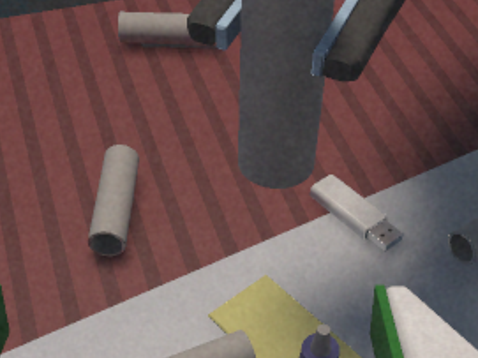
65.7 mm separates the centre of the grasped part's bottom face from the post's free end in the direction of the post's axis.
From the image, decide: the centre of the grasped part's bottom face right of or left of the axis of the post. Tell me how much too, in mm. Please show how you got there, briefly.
Leading end at (276, 162), post at (323, 329)
Gap along the axis ≈ 65.7 mm
Pushed straight on, it lands at (264, 329)
Its miss has a component of 58.4 px left
Scale that way ≈ 3.44 px/mm
Offset = 58.4 / 3.44 = 17.0 mm
=> 17.0 mm left
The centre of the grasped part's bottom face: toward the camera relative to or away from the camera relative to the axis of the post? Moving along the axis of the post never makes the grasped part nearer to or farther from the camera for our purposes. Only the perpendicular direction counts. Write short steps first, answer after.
Leading end at (276, 162), post at (323, 329)
Gap along the axis ≈ 65.7 mm
Pushed straight on, it lands at (264, 329)
Its miss has a component of 7.3 px toward the camera
Scale that way ≈ 2.8 px/mm
Offset = 7.3 / 2.8 = 2.6 mm
=> toward
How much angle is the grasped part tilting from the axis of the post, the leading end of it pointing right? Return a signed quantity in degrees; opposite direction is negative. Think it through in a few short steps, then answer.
Leading end at (276, 162)
30 mm back along its center line: (284, 50)
If it were straight, that would be at (283, 50)
The difference has a component of 0.7 px right
At about 5.06 px/mm, that's 0.7 / 5.06 = 0.1 mm
Its top leans asin(0.1 / 30) = 0° that way
=> 0
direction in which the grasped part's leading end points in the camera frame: [-0.02, 0.62, 0.78]
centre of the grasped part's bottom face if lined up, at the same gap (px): (351, 162)
